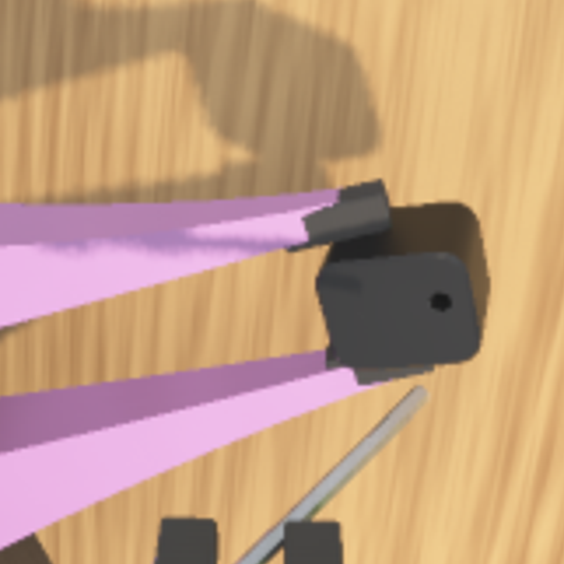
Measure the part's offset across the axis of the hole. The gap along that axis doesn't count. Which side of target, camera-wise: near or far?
Far.
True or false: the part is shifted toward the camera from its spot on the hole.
False
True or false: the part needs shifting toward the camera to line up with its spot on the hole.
True
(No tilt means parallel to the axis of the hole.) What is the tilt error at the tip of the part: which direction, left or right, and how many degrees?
Right, 23.6°
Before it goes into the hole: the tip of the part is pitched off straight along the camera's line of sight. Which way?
Toward the lens
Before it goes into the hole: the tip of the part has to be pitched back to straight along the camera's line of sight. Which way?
Away from the lens
